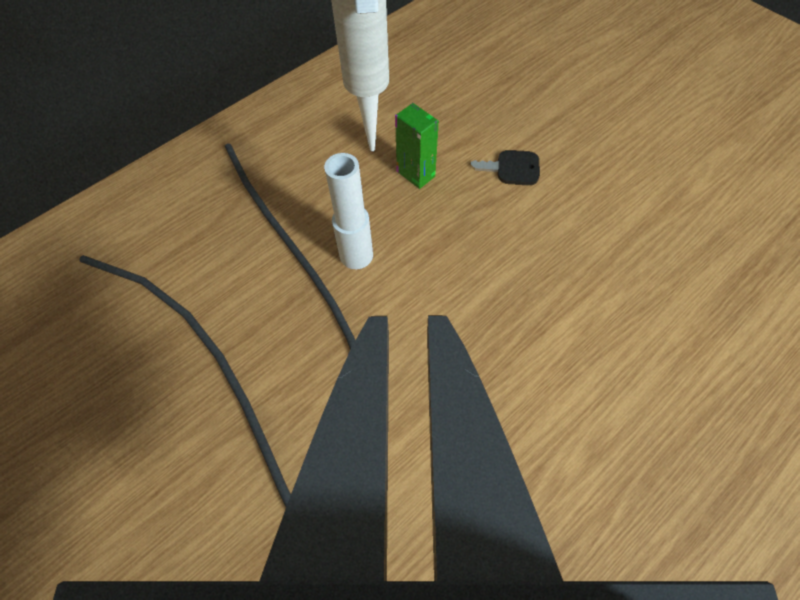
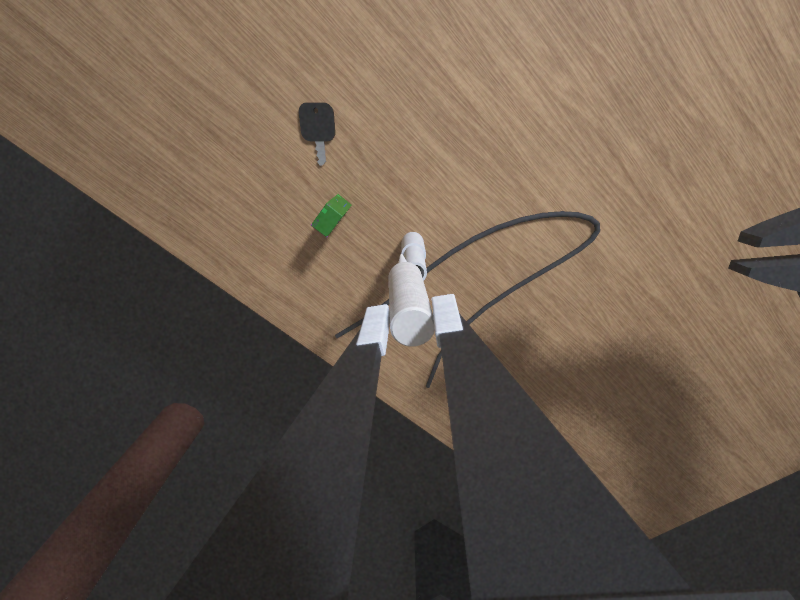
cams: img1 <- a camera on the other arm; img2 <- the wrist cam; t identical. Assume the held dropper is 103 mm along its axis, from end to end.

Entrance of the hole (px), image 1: (341, 166)
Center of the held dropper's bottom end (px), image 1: (372, 149)
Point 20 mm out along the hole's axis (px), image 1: (336, 135)
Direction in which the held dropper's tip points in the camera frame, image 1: [0.02, 0.41, 0.91]
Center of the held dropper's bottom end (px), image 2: (401, 255)
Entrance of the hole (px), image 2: (415, 273)
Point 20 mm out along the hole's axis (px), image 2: (416, 283)
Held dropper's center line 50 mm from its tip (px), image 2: (405, 282)
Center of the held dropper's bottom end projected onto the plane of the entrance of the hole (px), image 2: (401, 254)
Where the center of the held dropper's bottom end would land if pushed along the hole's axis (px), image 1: (372, 152)
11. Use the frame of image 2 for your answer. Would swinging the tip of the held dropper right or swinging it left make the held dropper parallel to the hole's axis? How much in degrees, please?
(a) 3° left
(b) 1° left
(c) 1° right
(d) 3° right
d
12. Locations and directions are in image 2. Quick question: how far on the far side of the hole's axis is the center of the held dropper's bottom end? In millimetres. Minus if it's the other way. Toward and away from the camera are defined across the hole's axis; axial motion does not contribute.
-14.7
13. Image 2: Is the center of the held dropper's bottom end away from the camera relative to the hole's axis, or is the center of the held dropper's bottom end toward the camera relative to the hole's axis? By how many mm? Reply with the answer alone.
Toward, 14.7 mm
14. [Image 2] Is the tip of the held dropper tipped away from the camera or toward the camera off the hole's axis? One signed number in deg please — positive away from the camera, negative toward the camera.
0
